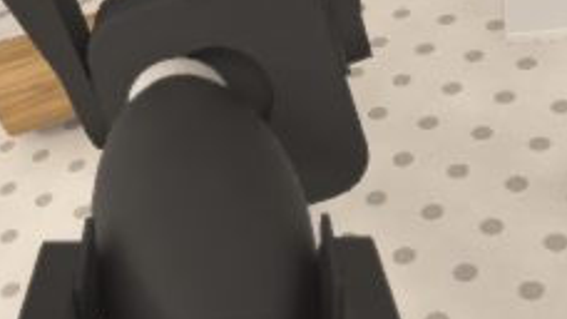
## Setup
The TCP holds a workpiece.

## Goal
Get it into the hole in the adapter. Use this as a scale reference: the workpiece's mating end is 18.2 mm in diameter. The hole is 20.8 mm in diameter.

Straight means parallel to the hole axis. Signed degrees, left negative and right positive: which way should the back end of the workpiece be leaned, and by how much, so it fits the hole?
-4°

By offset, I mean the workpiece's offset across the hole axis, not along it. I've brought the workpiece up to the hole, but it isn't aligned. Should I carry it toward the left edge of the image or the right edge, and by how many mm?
The right edge, 6.7 mm

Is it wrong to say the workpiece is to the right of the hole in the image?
Yes
